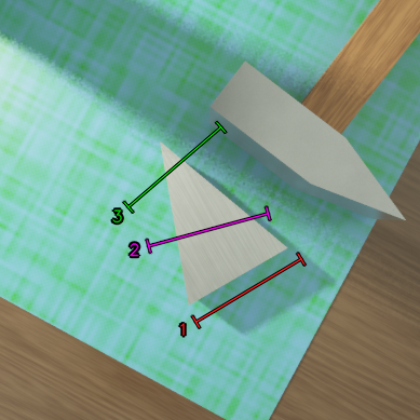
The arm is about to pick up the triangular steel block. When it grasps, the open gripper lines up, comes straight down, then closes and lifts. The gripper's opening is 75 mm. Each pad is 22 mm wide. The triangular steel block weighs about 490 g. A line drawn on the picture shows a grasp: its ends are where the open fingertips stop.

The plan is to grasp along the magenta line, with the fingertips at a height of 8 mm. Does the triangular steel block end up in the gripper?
Yes.
